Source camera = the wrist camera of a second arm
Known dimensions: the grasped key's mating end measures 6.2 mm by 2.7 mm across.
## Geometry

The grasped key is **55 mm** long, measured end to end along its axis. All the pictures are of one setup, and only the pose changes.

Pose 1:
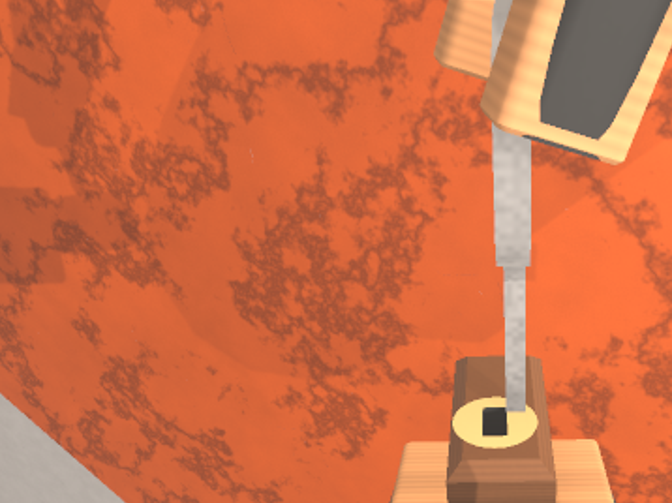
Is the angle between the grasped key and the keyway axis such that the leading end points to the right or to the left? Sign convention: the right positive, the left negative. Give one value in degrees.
0
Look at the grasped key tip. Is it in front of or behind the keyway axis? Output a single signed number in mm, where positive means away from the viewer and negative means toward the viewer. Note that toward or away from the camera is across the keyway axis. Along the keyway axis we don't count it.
3.0
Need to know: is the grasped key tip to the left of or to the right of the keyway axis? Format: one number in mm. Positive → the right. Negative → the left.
3.0
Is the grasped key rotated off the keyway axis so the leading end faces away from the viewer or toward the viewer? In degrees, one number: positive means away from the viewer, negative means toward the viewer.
4
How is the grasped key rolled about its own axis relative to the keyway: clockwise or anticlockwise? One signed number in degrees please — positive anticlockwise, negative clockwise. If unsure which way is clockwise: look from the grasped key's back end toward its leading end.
-2
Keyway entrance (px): (494, 421)
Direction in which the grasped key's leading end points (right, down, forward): [0.04, 0.84, 0.55]

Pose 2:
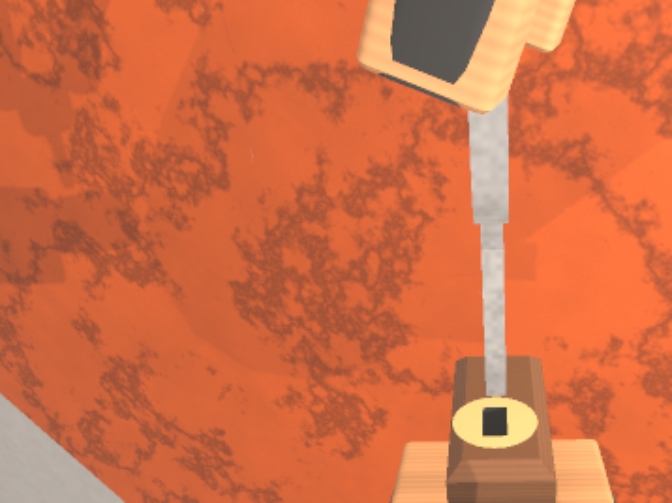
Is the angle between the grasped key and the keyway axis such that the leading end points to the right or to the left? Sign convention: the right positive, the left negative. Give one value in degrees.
0
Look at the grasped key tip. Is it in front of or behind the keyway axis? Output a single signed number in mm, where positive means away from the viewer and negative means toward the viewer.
0.1
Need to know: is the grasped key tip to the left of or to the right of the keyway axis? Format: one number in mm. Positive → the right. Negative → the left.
0.3
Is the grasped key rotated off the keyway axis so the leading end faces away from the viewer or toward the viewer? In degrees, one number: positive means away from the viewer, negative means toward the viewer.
0
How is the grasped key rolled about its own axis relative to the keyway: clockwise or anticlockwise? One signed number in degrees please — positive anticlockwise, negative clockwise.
0
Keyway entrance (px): (494, 421)
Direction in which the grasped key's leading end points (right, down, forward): [0.04, 0.88, 0.48]

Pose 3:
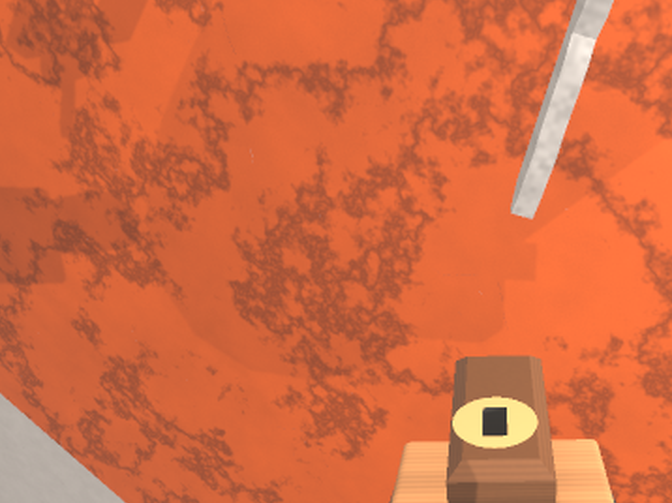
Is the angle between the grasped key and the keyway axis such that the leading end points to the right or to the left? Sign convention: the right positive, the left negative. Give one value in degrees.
-18
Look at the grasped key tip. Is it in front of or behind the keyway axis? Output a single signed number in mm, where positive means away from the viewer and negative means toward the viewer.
2.6
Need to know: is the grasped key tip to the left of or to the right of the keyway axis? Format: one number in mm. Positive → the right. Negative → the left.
3.9
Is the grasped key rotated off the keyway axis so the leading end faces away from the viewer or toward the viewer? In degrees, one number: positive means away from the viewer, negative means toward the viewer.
2
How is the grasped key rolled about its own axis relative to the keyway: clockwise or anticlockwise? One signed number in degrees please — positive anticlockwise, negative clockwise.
2
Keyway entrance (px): (494, 421)
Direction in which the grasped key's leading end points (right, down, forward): [-0.28, 0.82, 0.50]

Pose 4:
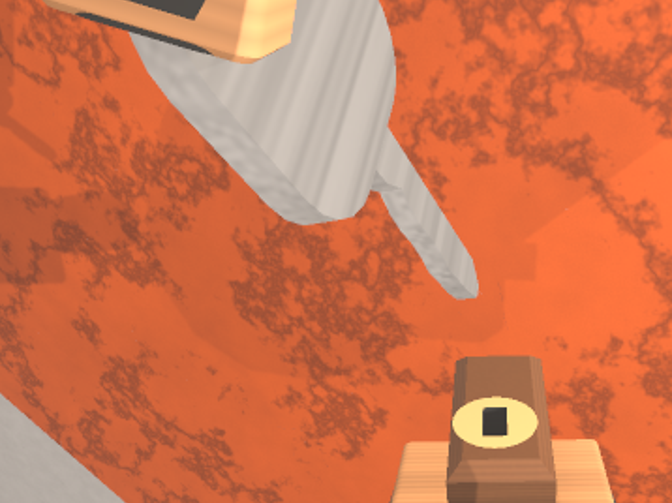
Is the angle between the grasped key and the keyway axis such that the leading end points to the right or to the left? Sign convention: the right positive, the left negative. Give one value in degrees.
20
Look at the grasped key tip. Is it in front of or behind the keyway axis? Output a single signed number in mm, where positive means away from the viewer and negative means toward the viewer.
1.2
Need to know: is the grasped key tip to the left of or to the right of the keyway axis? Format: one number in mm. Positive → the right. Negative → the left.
-3.0
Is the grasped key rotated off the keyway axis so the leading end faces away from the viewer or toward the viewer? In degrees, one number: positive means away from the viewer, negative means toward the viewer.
29
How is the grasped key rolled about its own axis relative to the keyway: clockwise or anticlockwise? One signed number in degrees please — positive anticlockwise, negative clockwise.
-13
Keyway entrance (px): (494, 421)
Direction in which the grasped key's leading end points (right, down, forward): [0.37, 0.49, 0.79]

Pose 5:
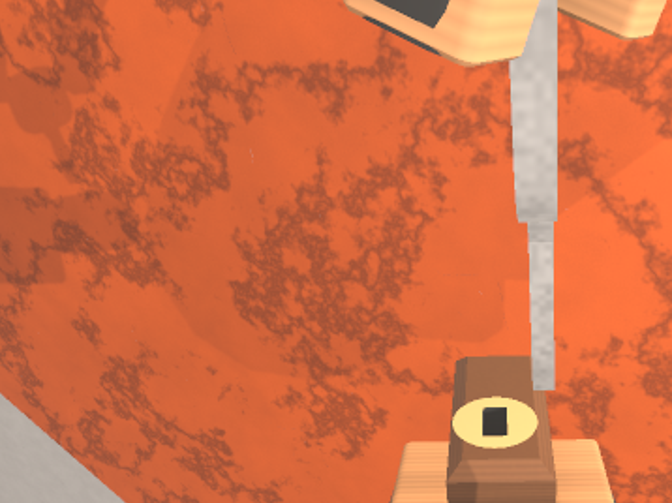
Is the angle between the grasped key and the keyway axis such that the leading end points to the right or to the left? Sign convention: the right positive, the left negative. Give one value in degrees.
2
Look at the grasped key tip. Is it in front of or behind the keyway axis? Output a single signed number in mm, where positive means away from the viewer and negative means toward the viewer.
-4.1
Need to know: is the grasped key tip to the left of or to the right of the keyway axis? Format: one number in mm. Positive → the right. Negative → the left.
6.7
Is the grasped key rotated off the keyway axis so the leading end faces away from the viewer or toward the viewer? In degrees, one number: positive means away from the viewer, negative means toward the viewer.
6
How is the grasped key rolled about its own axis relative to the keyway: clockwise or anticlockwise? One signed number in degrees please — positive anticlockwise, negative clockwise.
-5
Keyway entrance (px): (494, 421)
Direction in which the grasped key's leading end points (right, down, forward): [0.07, 0.82, 0.57]

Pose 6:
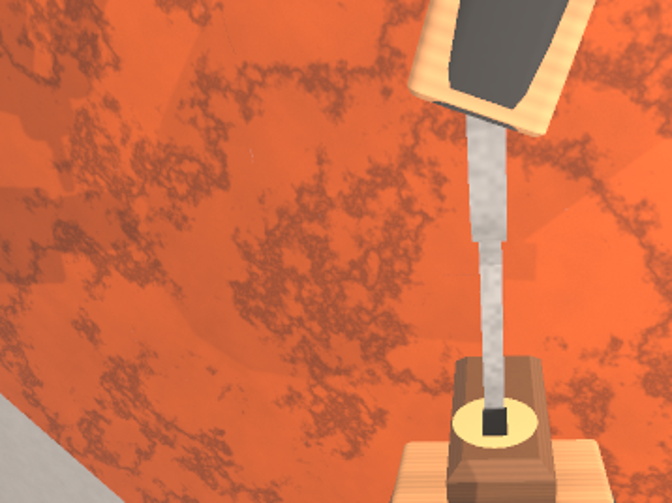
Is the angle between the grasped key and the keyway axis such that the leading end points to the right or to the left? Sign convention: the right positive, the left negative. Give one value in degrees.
0
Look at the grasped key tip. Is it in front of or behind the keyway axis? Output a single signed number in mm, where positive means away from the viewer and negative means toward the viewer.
0.0
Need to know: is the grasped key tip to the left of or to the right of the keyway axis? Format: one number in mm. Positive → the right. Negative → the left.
0.0
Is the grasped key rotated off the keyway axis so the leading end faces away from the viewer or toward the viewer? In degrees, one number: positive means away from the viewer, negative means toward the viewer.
0
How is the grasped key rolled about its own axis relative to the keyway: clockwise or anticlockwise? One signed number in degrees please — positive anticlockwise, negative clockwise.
0
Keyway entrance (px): (494, 421)
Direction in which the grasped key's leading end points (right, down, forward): [0.04, 0.88, 0.48]
